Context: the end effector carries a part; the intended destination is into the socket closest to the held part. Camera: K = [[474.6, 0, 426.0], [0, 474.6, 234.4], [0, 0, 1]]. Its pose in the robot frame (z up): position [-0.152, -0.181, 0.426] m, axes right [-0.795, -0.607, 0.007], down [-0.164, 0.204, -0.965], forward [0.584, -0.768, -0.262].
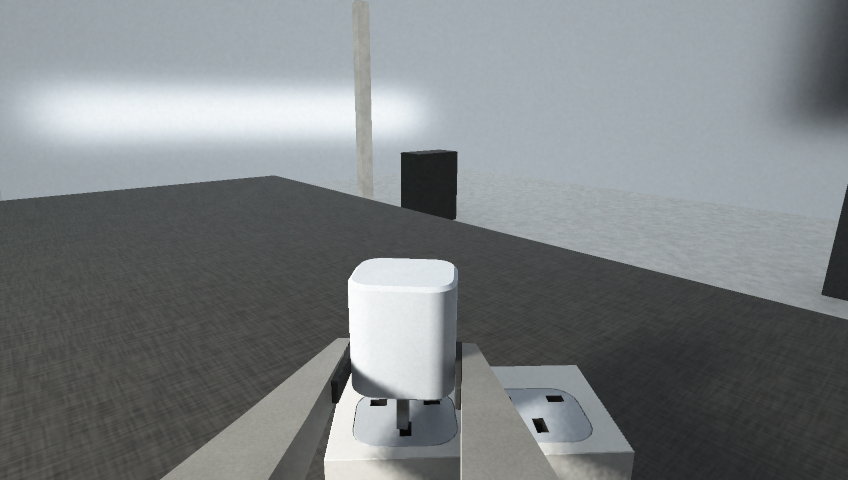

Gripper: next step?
Roll the part 7° anticlockwise, as seen from its rear end. Then guide it straight in.
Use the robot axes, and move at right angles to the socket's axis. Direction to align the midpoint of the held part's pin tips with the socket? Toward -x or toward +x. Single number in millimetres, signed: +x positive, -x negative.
0.0
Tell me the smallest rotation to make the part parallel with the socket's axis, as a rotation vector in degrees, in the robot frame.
[0, 0, 0]
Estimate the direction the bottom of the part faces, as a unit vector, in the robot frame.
[0.00, 0.00, -1.00]
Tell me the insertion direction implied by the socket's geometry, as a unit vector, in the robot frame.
[0.00, 0.00, -1.00]
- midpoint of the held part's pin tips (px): [405, 411]
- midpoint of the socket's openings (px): [405, 416]
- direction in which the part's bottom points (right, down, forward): [-0.01, 0.96, 0.26]
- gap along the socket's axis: 2.2 mm
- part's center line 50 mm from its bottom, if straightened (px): [404, 293]
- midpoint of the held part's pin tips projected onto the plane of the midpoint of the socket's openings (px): [405, 416]
